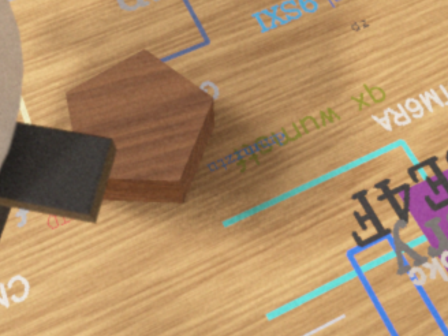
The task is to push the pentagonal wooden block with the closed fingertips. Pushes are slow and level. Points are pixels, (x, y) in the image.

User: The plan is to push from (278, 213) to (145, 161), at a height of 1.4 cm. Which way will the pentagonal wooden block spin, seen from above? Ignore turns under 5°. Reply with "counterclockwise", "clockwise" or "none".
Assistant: clockwise
